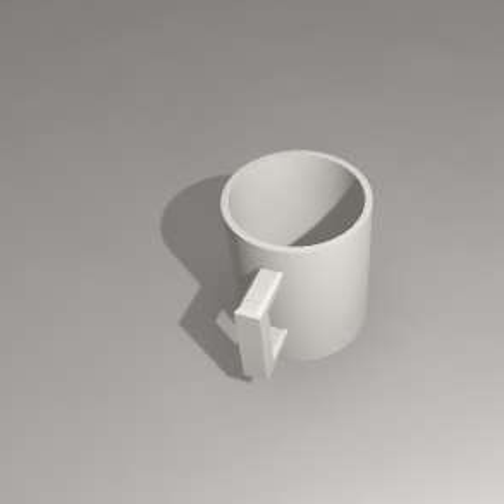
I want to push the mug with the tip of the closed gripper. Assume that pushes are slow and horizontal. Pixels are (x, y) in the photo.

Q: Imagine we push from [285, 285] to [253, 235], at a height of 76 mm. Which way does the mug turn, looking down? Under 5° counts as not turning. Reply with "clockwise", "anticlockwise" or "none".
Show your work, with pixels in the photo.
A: In the photo, it goes mostly up.
The center of mass is at [296, 273]. Projected to the push's height, it's at [292, 214].
The push's line passes left of the center of mass.
Pushing up, left of the center of mass, turns it clockwise.
Answer: clockwise
